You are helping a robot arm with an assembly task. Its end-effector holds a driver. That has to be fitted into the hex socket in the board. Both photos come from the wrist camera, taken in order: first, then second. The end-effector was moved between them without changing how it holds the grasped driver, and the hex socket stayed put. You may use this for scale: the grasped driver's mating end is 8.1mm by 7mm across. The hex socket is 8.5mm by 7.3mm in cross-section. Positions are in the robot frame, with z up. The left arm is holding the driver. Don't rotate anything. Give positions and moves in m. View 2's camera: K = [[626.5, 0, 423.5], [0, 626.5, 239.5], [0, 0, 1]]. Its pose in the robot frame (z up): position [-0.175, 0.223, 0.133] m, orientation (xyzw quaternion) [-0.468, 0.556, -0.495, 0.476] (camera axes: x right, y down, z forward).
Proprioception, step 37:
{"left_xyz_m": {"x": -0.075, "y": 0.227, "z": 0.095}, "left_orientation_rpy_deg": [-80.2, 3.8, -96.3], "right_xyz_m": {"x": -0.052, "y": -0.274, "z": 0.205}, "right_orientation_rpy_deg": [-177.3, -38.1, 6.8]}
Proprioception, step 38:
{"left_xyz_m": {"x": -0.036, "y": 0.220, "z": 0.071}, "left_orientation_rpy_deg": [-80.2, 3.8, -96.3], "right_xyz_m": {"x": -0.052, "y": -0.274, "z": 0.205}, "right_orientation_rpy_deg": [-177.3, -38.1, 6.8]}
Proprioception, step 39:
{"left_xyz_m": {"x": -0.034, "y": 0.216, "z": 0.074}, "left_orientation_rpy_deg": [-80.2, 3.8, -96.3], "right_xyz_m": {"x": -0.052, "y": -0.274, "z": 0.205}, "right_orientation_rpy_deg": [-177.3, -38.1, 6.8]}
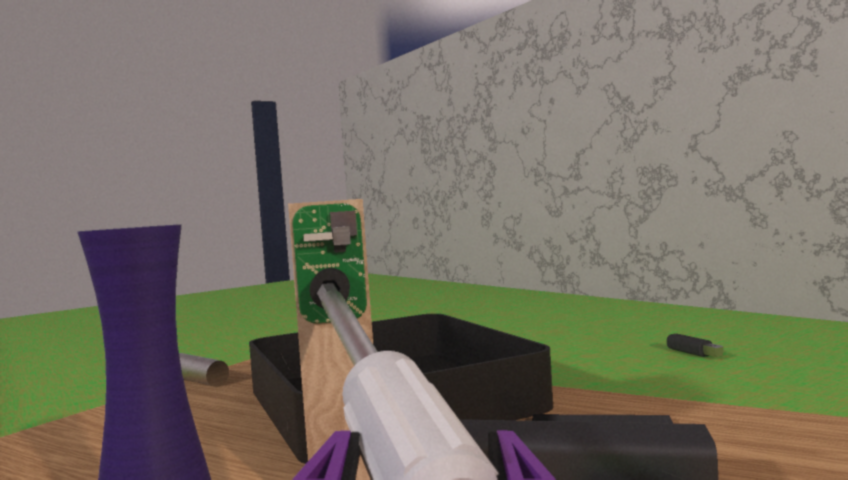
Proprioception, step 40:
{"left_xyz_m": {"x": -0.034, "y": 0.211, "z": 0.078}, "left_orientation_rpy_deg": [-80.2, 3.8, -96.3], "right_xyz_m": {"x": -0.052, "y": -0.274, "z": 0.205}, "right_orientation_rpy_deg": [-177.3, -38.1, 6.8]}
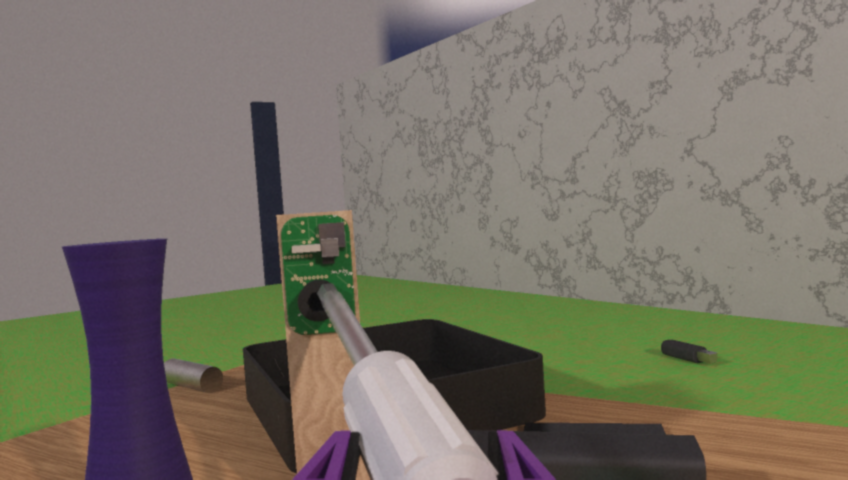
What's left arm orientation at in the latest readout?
[-80.2, 3.8, -96.3]

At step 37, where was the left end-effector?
{"x": -0.075, "y": 0.227, "z": 0.095}
